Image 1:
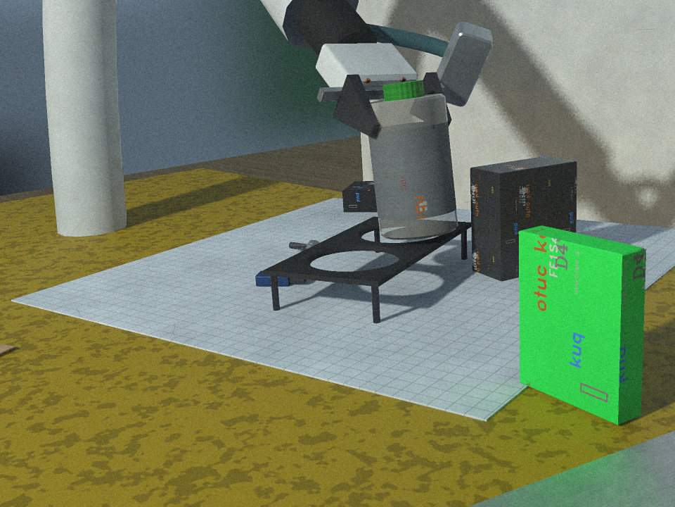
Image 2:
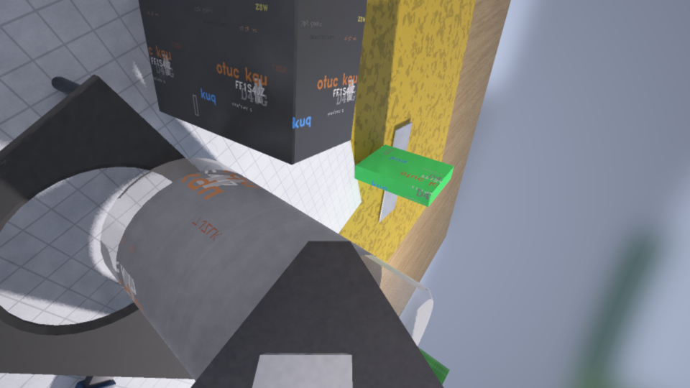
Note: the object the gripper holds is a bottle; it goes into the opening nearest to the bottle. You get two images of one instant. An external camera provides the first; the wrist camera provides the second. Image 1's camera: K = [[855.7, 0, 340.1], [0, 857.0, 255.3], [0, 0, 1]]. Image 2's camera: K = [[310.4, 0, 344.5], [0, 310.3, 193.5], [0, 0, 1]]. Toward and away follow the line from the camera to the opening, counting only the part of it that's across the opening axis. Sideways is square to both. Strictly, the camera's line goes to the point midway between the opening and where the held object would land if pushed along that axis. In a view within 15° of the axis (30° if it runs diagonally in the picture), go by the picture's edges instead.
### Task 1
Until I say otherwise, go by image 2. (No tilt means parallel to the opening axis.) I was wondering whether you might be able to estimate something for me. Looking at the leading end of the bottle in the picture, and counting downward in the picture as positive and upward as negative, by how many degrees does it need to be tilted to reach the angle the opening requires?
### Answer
+5°

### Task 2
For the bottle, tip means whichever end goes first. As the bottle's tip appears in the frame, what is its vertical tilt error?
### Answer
Tip tilted up

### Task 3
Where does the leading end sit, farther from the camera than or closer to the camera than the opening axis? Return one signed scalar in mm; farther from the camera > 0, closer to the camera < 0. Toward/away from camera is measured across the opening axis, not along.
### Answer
10

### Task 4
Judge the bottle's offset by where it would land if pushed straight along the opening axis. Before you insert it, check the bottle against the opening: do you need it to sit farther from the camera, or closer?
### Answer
Closer

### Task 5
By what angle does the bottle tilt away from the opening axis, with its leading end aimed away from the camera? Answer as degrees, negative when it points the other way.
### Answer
1
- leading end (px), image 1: (419, 231)
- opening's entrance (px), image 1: (401, 232)
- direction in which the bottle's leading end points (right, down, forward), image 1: [0.13, 0.97, 0.20]
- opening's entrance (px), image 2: (115, 249)
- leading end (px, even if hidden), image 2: (183, 222)
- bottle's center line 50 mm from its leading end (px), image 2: (256, 285)
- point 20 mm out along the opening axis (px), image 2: (143, 273)
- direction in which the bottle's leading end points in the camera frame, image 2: [-0.78, -0.40, 0.49]
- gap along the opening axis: 5 mm
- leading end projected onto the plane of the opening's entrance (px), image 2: (177, 218)
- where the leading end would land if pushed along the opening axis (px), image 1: (419, 237)

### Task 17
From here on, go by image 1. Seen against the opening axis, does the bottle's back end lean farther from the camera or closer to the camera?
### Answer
farther
